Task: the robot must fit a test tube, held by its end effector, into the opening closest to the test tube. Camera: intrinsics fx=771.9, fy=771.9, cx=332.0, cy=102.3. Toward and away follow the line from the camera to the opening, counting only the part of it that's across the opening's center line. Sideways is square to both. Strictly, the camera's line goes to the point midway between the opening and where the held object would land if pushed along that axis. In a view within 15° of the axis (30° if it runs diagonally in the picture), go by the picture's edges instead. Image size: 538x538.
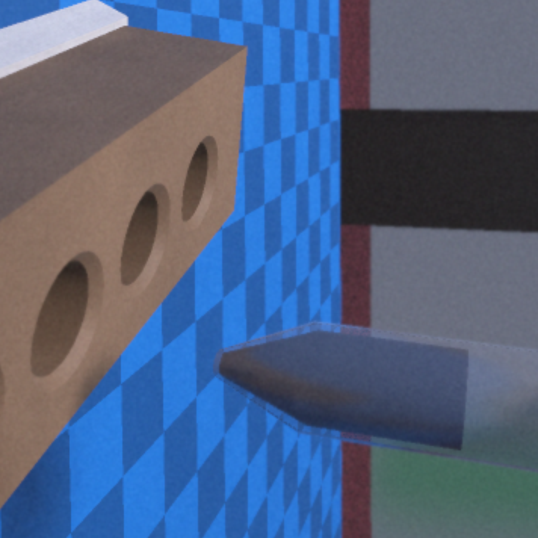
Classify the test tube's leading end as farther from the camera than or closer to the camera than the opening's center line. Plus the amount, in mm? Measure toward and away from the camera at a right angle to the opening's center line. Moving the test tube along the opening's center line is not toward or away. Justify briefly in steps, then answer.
Leading end at x=217, y=363, opening at x=70, y=320
Gap along the axis ≈ 24.1 mm
Pushed straight in, it lands at x=65, y=326
Its miss has a component of 2.4 px closer to the camera
Scale that way ≈ 2.8 px/mm
Offset = 2.4 / 2.8 = 0.9 mm
So: Closer, 0.9 mm

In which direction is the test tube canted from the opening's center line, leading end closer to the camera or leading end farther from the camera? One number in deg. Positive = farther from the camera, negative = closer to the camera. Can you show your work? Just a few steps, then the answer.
If it were straight, the test tube would be seen about 76° from end-on
It's seen about 71° from end-on
Its back end leans 76 - 71 = 5° closer to the camera, so its leading end points farther from the camera
So: 5

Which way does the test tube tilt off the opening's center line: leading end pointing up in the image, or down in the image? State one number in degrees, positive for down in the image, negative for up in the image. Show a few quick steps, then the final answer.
Leading end at x=217, y=363
30 mm back along its center line: x=425, y=393
If it were straight, that would be at x=423, y=412
The difference has a component of 19.2 px up in the image
At about 7.74 px/mm, that's 19.2 / 7.74 = 2.5 mm
Its back end leans asin(2.5 / 30) = 5° that way, so its leading end points down in the image
So: 5
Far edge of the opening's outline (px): x=92, y=325
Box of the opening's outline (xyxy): [37, 263, 98, 380]
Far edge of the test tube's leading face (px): x=221, y=363
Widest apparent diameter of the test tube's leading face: 28 px
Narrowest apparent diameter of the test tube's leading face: 8 px
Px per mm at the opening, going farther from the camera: 2.8
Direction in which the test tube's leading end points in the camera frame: [-0.97, -0.06, 0.22]
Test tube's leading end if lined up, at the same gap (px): x=221, y=356
